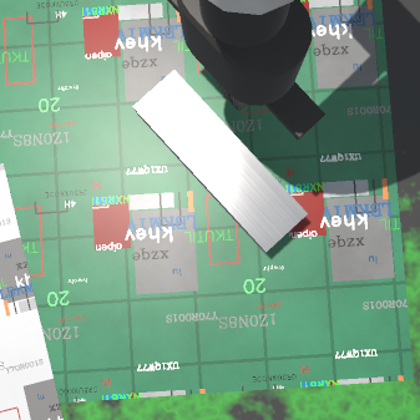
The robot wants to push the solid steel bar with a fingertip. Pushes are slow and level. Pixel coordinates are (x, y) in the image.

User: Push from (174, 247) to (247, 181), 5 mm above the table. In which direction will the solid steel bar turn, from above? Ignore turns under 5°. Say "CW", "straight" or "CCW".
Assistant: CCW
